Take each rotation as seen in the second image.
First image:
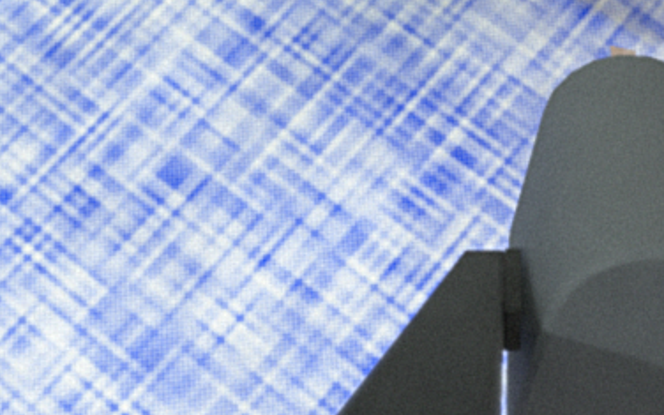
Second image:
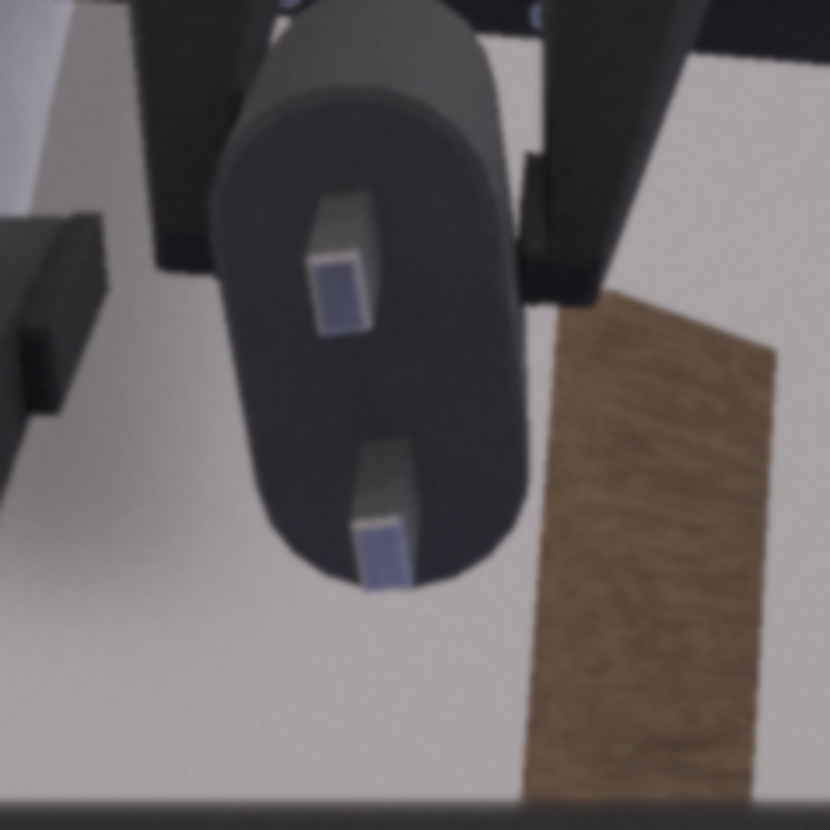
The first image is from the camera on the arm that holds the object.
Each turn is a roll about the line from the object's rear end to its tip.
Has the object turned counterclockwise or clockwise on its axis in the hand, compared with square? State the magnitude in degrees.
counterclockwise, 13°
